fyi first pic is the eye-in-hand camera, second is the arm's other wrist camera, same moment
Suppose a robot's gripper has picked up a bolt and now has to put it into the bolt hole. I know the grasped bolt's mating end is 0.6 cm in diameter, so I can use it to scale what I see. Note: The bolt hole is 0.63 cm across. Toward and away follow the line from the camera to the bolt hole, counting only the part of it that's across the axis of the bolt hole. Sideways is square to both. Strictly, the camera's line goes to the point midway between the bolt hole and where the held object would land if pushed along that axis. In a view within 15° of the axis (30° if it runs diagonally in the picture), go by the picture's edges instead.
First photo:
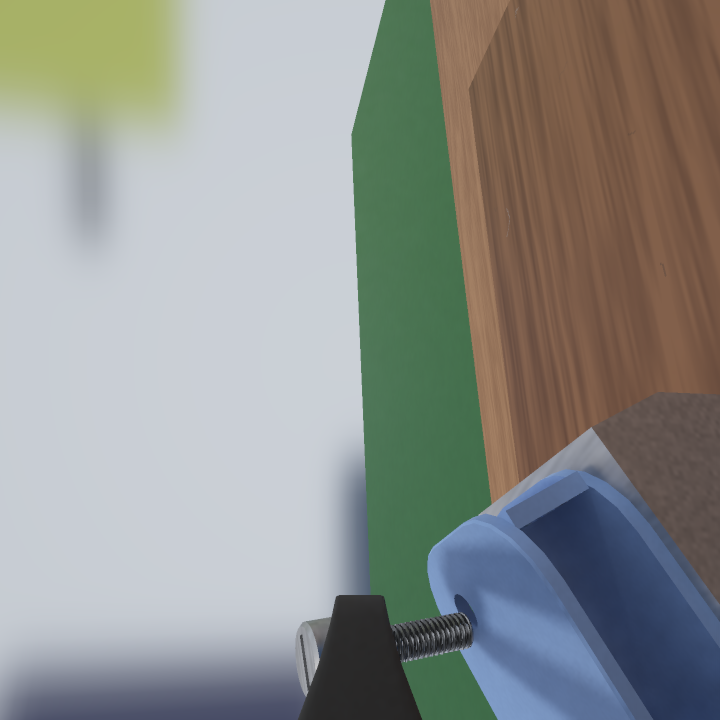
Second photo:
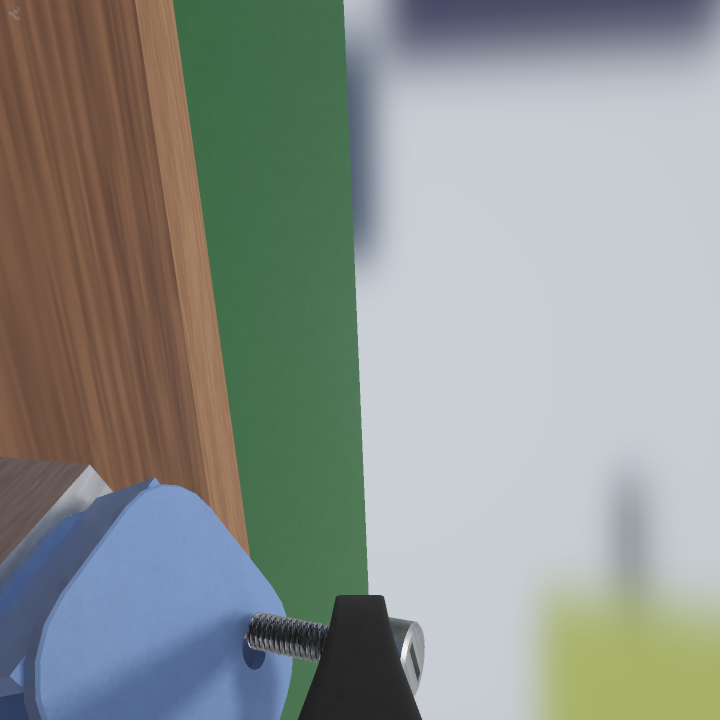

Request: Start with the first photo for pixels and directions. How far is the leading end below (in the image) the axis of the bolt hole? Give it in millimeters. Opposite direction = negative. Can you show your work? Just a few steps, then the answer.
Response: Leading end at (464, 629), bolt hole at (465, 611)
Gap along the axis ≈ 1.1 mm
Pushed straight in, it lands at (469, 626)
Its miss has a component of 14.9 px down in the image
Scale that way ≈ 6.39 px/mm
Offset = 14.9 / 6.39 = 2.3 mm
=> 2.3
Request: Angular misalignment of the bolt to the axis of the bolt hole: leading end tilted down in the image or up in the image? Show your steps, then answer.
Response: Leading end at (464, 629)
20 mm back along its center line: (357, 651)
If it were straight, that would be at (365, 693)
The difference has a component of 39.6 px up in the image
At about 6.89 px/mm, that's 39.6 / 6.89 = 5.7 mm
Its back end leans asin(5.7 / 20) = 17° that way, so its leading end points down in the image
=> Down
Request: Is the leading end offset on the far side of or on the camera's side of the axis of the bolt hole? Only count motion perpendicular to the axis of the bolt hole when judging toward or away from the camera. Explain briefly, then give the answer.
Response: The first photo: leading end at (464, 629), bolt hole at (465, 611)
The second photo: leading end at (255, 629), bolt hole at (254, 649)
Let g be the gap along the axis, d the offset away from the first photo's camera, and s the offset downward in the first photo
s ≈ 2.3 mm
In the first photo it looks 1.7 mm out along the axis: 0.93 g + 0.36 d = 1.7
In the second photo it looks -3.0 mm across the axis (down is positive): -0.79 d - 0.61 s = -3.0
Solving: g = 1.0 mm, d = 2.0 mm
=> Far side
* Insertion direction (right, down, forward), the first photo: [0.86, -0.33, 0.39]
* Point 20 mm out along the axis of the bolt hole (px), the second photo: (354, 630)
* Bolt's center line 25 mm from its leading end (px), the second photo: (392, 657)
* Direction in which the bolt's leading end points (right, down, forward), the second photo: [-0.92, 0.00, 0.39]
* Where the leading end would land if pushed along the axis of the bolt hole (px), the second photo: (250, 630)
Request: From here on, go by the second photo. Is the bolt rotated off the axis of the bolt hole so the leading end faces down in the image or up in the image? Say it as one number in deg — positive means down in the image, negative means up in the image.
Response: -18
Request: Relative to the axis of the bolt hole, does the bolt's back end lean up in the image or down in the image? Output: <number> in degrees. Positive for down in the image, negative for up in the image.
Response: 18
